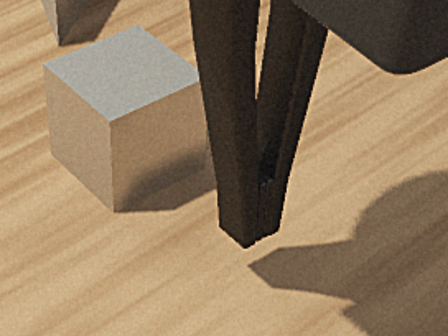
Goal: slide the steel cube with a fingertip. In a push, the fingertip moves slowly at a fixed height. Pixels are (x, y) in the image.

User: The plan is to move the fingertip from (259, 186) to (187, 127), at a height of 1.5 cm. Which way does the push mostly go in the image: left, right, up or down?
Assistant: left

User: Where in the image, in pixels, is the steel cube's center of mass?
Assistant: (125, 117)

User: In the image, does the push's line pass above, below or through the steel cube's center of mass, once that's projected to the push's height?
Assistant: Above it

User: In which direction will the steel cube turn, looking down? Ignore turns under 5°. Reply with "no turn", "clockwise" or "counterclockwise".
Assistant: counterclockwise
